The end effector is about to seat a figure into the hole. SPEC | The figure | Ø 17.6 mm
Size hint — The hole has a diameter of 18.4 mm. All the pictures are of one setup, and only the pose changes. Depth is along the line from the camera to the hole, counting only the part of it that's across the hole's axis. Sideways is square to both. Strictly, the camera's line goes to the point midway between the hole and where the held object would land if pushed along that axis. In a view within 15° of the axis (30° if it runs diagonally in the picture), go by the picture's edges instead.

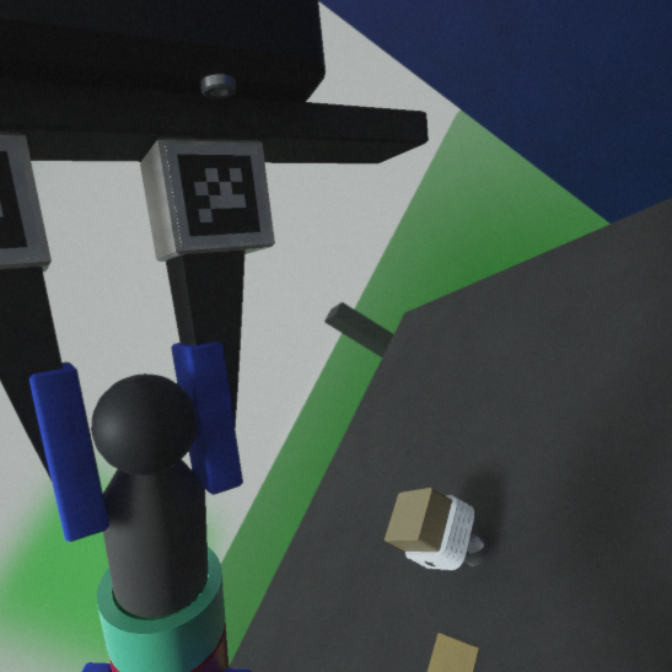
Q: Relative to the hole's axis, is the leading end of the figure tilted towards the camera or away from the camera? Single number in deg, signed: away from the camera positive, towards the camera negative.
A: 6.6
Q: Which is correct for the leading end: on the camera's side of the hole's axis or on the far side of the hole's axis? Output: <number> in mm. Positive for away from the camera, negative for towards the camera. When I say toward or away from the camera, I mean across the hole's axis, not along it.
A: -2.0
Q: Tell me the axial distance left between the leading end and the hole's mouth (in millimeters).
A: 2.8

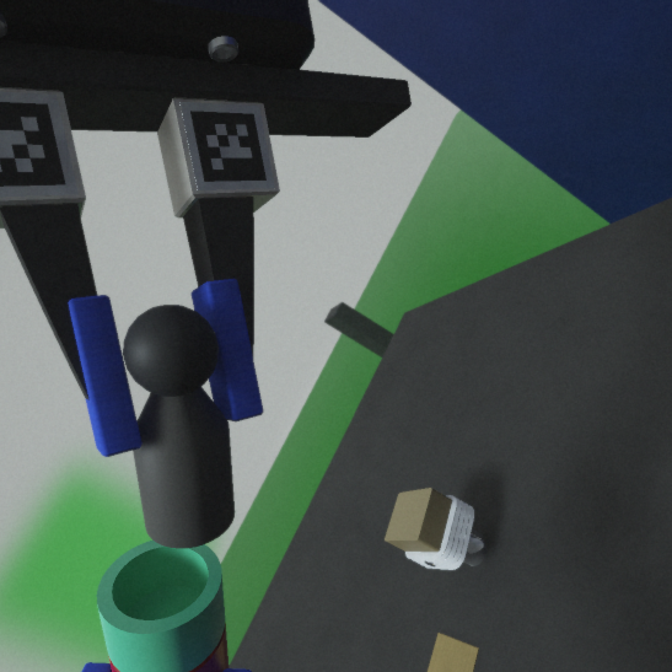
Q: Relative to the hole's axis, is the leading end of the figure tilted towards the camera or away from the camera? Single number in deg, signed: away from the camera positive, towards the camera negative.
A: 0.1
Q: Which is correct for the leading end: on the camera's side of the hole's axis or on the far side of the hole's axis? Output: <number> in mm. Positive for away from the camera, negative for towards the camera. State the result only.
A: 3.8
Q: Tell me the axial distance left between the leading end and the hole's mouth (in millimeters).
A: 10.6

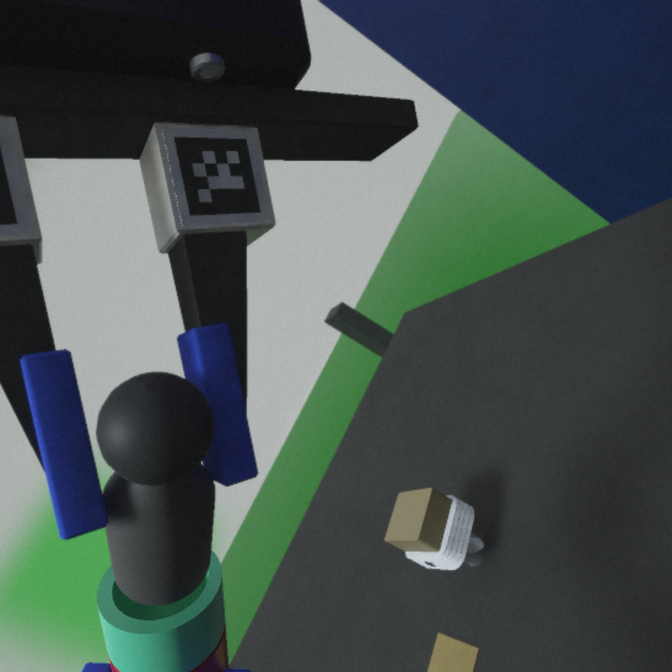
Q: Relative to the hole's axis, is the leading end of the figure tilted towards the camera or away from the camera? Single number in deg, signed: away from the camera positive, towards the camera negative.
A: 18.4
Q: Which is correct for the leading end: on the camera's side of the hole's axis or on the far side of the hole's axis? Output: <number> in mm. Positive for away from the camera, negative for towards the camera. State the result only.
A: -3.1
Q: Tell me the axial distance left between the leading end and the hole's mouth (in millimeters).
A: 8.1

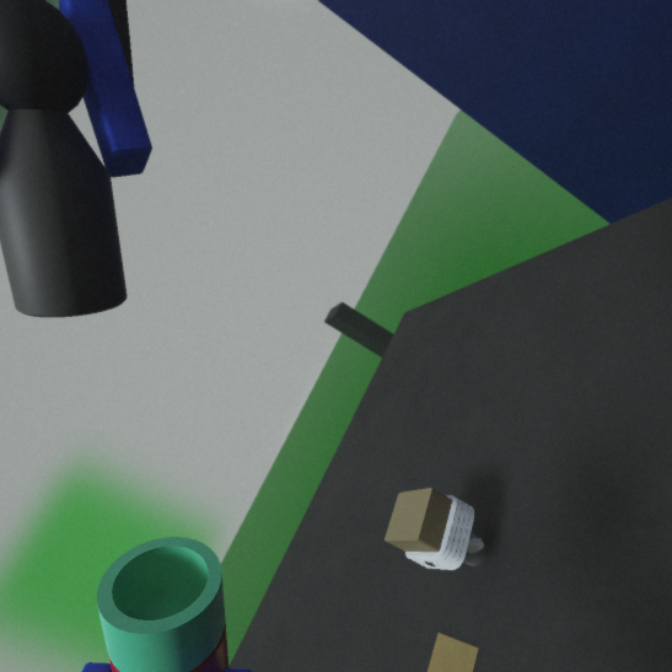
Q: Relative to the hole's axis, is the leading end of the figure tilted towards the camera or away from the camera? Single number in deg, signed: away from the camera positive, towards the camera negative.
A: -1.0
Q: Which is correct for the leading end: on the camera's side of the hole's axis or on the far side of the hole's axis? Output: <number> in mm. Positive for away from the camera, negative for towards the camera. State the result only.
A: 13.5
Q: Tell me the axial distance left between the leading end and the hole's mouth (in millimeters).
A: 53.7

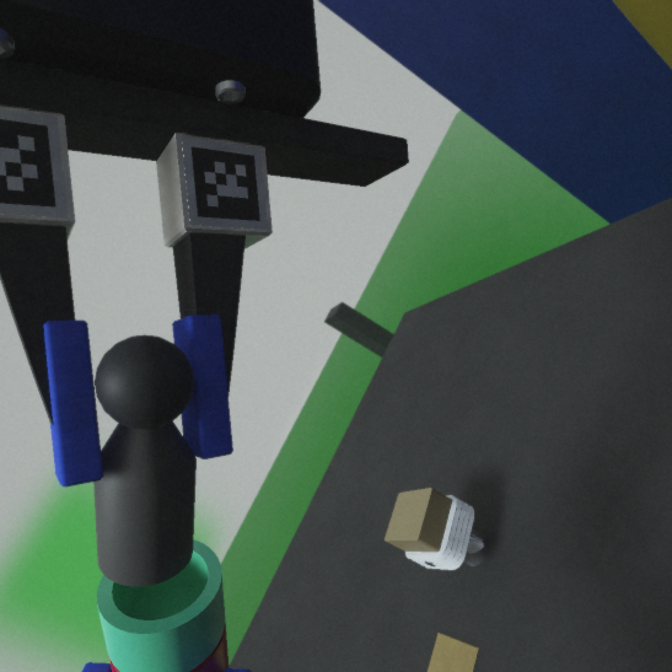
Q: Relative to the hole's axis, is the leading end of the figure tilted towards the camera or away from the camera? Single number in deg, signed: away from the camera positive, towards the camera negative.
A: -0.3
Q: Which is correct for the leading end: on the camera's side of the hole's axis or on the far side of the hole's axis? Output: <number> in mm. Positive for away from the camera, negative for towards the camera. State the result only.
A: 1.2
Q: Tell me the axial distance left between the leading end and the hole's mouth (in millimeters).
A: 6.5

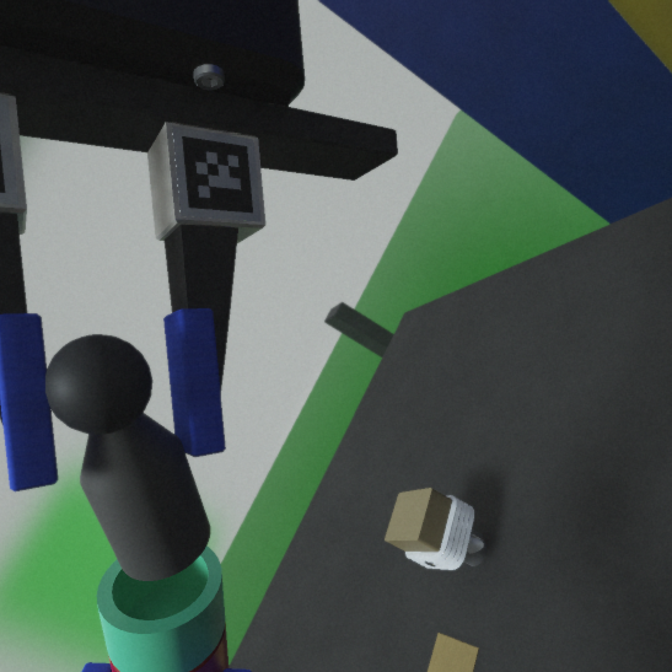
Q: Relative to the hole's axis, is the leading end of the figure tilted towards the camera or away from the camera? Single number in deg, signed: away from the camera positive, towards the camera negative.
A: 1.6
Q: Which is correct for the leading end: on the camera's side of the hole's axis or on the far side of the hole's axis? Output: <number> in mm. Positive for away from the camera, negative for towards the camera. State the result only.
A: 0.3
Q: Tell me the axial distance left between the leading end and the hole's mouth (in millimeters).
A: 8.6

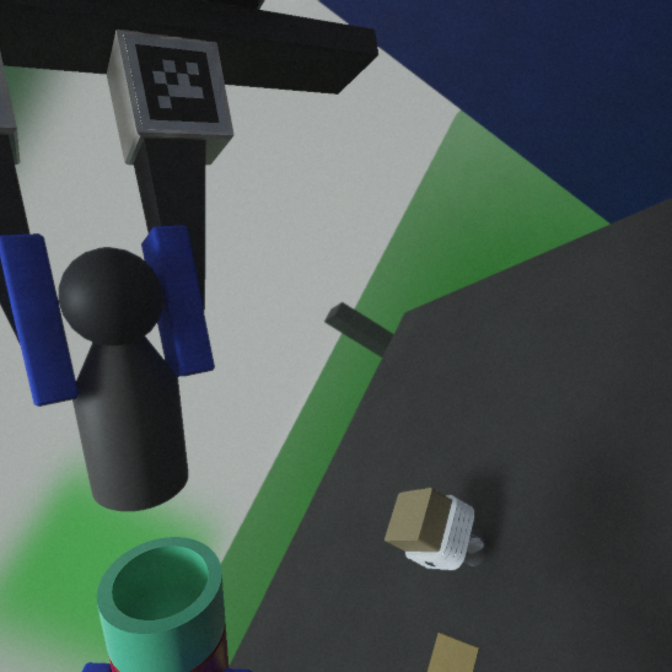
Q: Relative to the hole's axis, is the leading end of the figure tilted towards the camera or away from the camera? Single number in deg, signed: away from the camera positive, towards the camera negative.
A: -0.5
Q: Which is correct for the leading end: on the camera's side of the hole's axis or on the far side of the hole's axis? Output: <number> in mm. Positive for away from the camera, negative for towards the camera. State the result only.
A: 5.2
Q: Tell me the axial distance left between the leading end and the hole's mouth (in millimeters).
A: 20.1

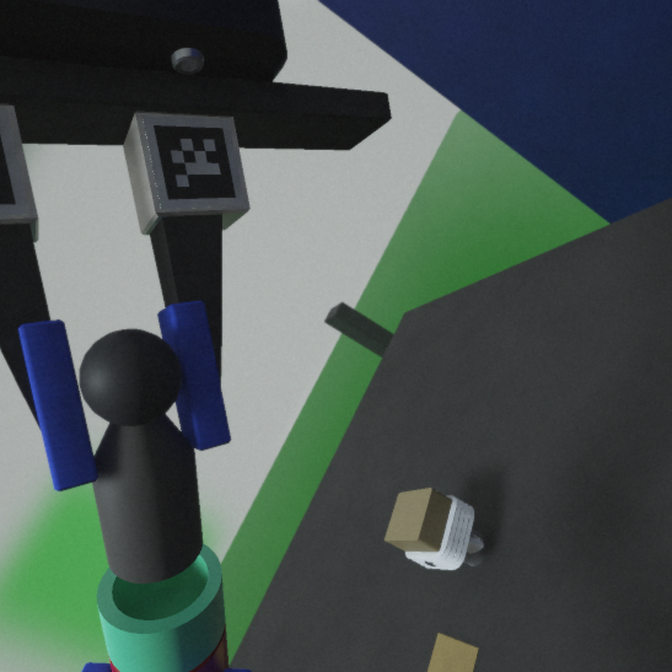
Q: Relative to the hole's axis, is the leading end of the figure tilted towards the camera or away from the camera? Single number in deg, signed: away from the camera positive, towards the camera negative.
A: 0.0
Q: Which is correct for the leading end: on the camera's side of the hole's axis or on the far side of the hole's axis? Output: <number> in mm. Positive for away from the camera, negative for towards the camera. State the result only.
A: 0.0
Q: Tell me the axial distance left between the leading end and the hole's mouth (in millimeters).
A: 8.1
